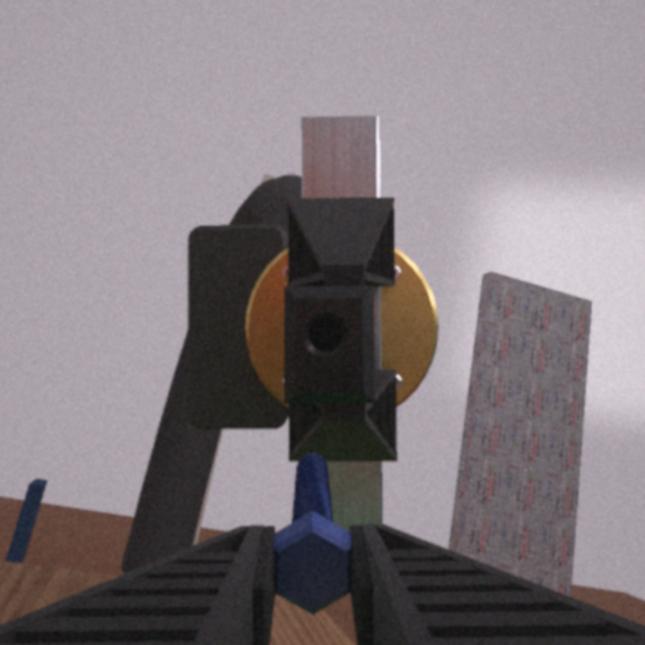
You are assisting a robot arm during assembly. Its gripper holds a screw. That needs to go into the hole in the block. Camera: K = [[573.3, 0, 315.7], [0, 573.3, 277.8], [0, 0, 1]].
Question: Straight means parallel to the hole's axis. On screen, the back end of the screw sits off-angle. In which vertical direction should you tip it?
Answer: Up
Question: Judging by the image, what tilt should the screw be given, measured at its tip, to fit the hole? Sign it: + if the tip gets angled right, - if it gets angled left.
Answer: 3°
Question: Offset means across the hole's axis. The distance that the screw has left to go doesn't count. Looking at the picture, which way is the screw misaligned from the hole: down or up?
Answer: Down
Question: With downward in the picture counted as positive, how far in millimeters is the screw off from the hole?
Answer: +24.4 mm
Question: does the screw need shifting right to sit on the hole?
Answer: yes
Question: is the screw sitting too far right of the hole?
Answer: no
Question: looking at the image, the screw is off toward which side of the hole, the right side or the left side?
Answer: the left side
